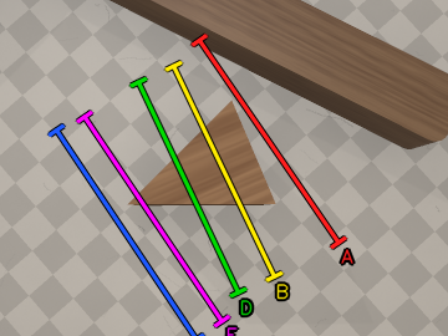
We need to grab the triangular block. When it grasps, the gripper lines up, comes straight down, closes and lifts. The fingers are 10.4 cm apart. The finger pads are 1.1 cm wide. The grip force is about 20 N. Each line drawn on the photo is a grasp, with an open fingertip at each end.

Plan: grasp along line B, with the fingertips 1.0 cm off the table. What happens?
It's held firmly, and lifts cleanly.
